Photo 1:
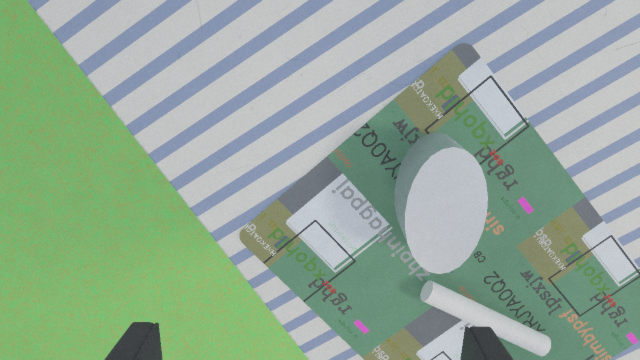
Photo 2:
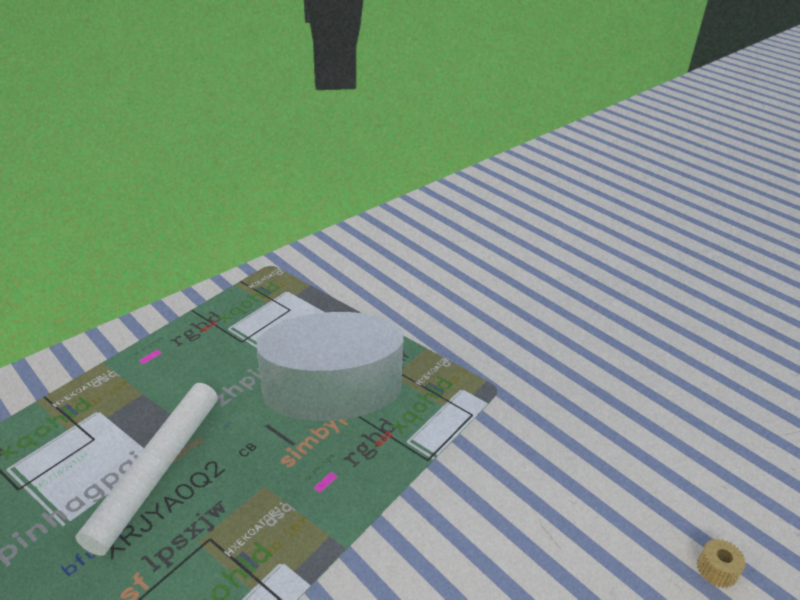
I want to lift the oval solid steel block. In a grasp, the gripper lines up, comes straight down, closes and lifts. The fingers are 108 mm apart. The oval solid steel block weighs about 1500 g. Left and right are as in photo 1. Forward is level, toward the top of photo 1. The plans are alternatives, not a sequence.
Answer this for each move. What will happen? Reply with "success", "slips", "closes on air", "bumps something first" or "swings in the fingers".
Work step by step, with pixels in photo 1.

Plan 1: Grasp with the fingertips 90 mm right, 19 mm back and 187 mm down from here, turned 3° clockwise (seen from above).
Open fingertips: (362, 201) and (502, 211)
Their height above the table: 13 mm
Way in: clear.
The fingers overlap it by 31 mm from their tips.
Width at the pads: 56 mm
Once gripped, the pads press on it head-on.
Weight: about 1500 g
Center of mass: (437, 201), 7 mm horizontally from the middle of where it's gripped
The pads can hold that.
Answer: success

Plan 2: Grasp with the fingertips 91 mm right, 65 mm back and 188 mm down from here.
Open fingertips: (361, 258) and (496, 260)
Their height above the table: 12 mm
Way in: clear.
The fingers overlap it by 33 mm from their tips.
They meet a corner or a slope.
That's too steep for friction to hold.
Answer: slips

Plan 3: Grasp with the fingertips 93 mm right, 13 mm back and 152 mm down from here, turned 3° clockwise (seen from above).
Open fingertips: (372, 211) and (527, 222)
Their height above the table: 48 mm
Way in: clear.
Between the pads: nothing. They close 3 mm short of it.
Answer: closes on air

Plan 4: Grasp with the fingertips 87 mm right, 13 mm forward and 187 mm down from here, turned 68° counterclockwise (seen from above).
Open fingertips: (399, 228) and (466, 99)
Their height above the table: 13 mm
Way in: a finger hits the oval solid steel block at (419, 253).
Answer: bumps something first
